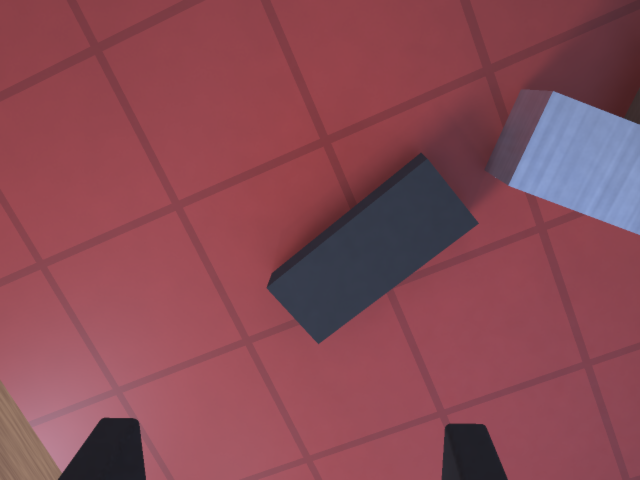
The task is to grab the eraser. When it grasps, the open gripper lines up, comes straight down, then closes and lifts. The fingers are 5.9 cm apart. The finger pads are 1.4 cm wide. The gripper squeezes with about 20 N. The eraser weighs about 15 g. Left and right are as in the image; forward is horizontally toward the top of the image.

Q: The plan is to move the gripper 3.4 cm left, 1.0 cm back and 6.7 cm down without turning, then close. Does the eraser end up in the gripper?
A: No
